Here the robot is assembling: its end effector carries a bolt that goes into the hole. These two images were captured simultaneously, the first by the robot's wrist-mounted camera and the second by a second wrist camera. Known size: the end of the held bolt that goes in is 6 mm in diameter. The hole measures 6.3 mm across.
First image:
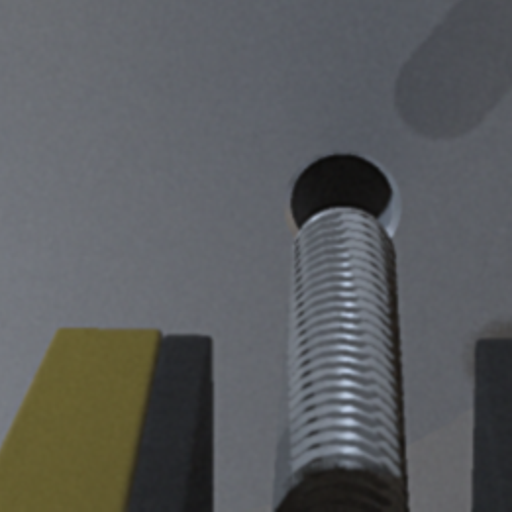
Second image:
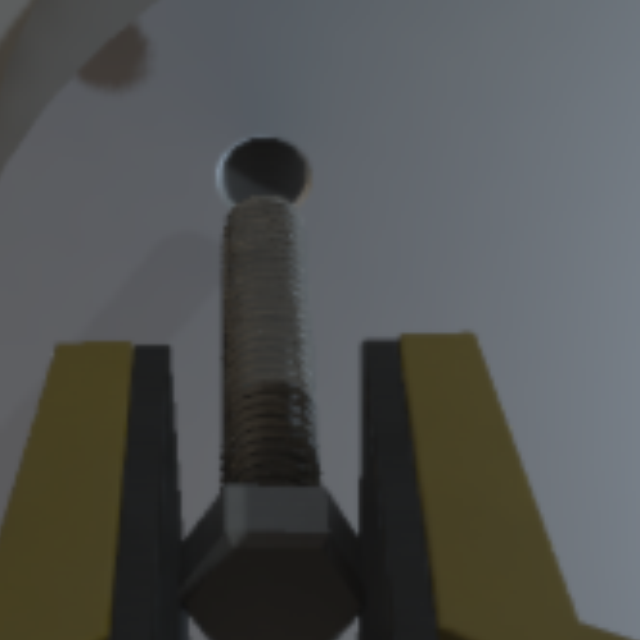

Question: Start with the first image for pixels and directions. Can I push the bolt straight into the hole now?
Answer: Yes. It's lined up and straight, so slide it straight in.
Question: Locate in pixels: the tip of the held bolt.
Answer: [343, 254]
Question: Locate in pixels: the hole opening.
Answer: [342, 205]
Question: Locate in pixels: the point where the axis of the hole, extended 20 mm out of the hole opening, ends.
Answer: [340, 362]
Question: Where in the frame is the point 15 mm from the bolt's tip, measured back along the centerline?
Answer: [341, 382]
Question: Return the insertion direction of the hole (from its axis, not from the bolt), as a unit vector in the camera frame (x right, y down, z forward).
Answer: [0.01, -0.16, 0.99]
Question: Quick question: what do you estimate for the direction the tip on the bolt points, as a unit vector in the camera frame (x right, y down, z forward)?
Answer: [0.01, -0.16, 0.99]
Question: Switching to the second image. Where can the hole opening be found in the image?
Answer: [264, 178]
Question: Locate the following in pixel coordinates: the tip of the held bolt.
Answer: [264, 229]
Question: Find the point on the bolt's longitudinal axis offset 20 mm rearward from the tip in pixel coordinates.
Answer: [268, 392]
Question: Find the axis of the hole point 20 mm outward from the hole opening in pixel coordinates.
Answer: [268, 327]
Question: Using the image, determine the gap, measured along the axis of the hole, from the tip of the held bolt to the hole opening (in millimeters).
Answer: 7.2
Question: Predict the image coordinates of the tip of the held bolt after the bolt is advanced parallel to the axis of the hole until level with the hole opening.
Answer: [262, 179]
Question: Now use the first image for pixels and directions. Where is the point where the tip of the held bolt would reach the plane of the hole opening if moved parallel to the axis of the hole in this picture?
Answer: [343, 204]
